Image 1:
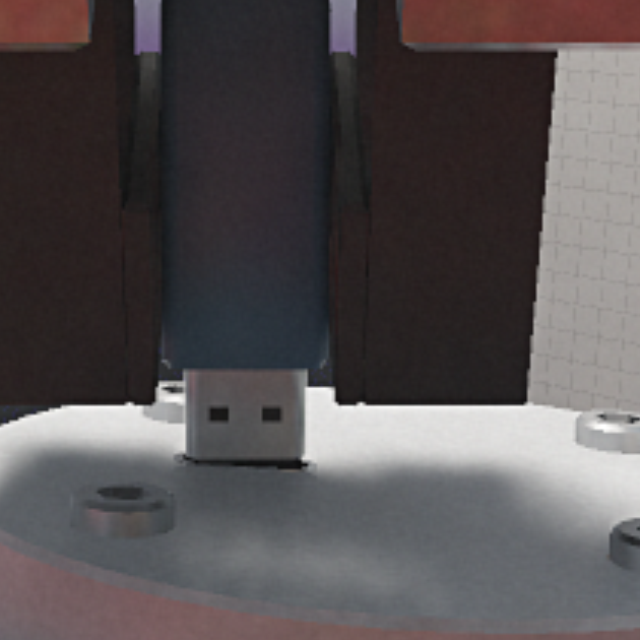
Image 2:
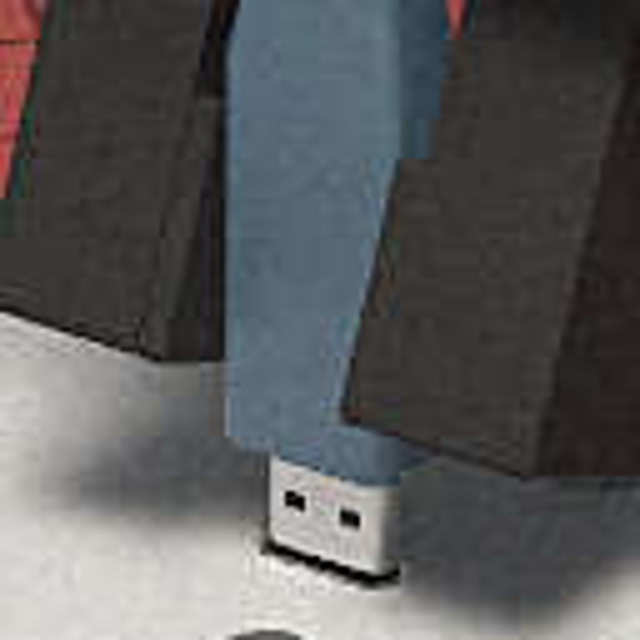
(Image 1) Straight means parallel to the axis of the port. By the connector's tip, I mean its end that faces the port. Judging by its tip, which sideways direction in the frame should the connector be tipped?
Left
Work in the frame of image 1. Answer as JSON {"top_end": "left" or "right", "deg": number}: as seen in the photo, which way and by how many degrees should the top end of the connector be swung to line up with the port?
{"top_end": "right", "deg": 3}
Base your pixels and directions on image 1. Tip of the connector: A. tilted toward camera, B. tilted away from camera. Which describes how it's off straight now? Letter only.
B
